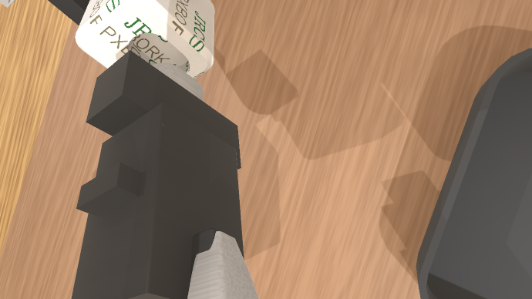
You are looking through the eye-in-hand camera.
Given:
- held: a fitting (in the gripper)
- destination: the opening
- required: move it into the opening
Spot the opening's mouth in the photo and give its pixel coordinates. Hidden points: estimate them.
(159, 59)

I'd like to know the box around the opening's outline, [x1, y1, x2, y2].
[127, 33, 189, 82]

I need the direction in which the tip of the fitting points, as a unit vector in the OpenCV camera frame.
[-0.01, -0.76, 0.65]

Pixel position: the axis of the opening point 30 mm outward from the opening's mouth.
(149, 120)

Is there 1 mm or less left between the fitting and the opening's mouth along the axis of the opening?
no

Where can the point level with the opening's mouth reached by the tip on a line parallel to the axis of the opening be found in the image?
(177, 51)

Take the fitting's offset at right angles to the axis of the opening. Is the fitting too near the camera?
Yes

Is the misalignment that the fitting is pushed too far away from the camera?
No

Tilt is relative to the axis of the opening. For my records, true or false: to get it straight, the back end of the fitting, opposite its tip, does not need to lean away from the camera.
True

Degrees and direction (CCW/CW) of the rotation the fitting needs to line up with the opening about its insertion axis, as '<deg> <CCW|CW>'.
2 CW

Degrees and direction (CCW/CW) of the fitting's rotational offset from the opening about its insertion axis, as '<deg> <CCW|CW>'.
2 CCW

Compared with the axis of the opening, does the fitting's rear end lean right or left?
right

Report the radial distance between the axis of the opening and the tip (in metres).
0.0078 m
